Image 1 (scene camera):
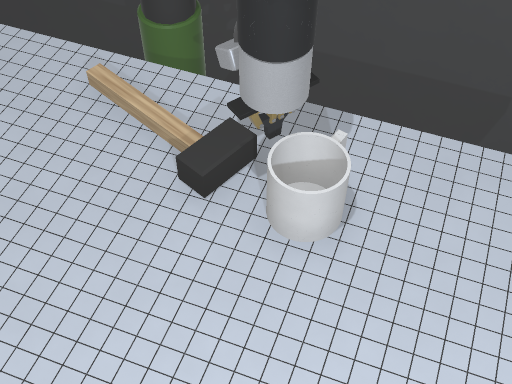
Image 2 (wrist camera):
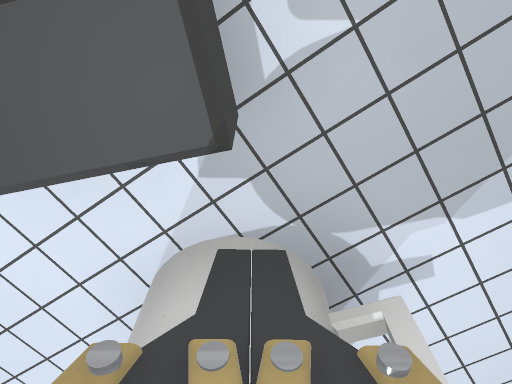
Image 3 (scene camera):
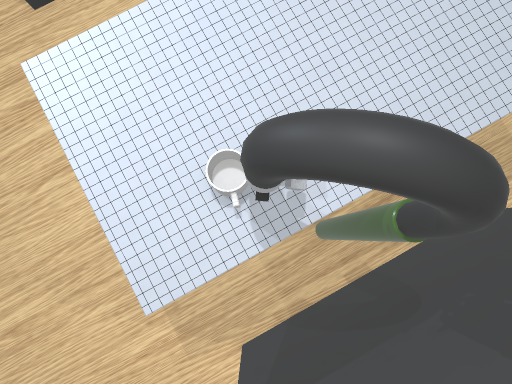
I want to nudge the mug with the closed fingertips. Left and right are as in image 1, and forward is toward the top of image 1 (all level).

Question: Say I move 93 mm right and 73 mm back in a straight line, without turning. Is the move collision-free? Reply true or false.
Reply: false
